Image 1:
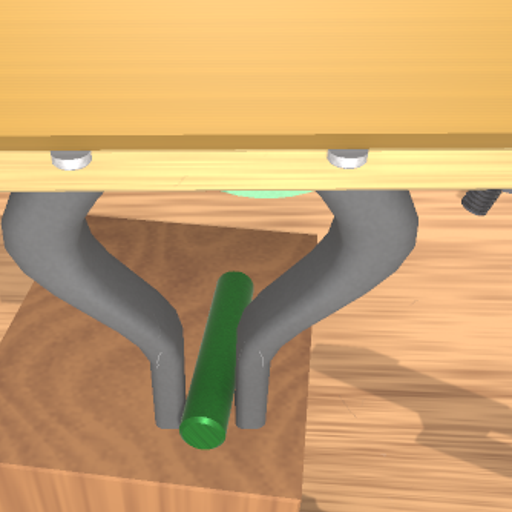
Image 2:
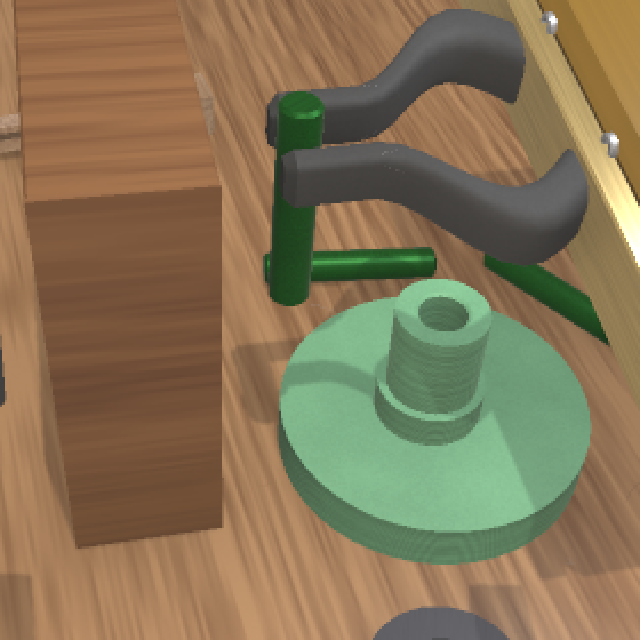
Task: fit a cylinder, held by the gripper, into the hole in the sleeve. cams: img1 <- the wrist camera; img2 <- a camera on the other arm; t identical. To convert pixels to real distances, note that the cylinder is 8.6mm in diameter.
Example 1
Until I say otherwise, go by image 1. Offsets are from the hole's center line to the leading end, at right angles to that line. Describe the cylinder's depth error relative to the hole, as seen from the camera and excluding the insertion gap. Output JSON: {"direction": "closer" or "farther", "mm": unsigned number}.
{"direction": "farther", "mm": 34.6}

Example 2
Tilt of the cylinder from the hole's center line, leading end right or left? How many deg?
right, 1°

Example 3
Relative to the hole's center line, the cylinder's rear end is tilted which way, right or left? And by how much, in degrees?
left, 1°

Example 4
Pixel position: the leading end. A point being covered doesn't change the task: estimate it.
(235, 285)

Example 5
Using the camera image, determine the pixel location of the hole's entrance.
(251, 115)

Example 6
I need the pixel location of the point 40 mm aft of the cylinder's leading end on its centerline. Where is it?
(208, 407)

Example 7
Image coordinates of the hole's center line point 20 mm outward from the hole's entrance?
(239, 161)

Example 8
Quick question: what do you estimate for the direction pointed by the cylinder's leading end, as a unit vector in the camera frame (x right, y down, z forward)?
[0.16, -0.70, 0.70]

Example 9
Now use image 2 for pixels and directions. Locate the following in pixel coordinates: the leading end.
(288, 294)

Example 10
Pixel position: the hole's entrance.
(443, 311)

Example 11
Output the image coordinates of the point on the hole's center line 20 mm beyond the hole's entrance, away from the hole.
(456, 242)

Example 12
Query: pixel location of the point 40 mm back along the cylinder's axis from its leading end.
(299, 135)

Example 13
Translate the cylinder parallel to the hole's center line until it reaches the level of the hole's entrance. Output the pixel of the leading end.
(287, 326)

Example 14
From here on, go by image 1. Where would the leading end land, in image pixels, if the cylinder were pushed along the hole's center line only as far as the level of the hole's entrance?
(240, 262)
